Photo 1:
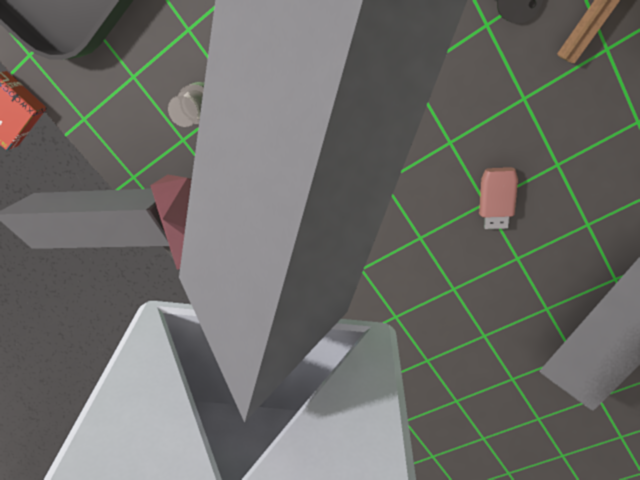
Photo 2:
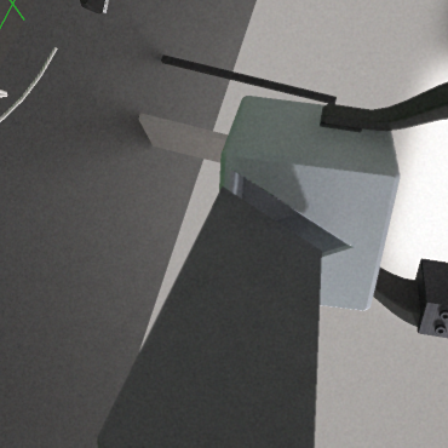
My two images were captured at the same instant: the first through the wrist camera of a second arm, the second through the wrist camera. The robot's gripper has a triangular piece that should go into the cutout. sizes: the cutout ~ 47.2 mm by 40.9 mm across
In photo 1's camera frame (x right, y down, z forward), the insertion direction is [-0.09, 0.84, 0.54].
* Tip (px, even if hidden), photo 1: [258, 333]
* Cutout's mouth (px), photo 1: [254, 363]
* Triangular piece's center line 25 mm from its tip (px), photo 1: [284, 235]
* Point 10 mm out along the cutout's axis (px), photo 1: [255, 328]
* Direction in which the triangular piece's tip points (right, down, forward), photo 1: [-0.26, 0.82, 0.51]
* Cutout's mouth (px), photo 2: [269, 236]
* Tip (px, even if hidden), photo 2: [254, 242]
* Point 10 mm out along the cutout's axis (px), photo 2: [266, 255]
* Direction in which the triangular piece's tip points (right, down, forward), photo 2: [0.05, -0.32, 0.95]
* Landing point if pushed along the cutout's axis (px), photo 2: [255, 235]
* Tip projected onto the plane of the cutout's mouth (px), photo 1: [258, 347]
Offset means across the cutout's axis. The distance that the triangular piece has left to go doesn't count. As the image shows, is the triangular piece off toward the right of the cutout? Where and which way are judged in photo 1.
Yes
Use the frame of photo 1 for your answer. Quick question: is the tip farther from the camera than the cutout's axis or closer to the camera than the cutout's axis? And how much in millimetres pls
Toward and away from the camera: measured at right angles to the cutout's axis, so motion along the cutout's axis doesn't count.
4.6 mm farther
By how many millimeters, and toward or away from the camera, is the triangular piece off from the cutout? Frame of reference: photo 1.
4.6 mm away from the camera.
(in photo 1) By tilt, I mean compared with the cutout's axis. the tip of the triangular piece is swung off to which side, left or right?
left
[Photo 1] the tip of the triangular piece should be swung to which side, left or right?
right
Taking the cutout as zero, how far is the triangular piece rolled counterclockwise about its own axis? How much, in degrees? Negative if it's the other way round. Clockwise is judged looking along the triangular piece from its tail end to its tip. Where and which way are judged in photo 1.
2
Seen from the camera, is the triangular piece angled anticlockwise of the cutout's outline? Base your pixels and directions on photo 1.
Yes
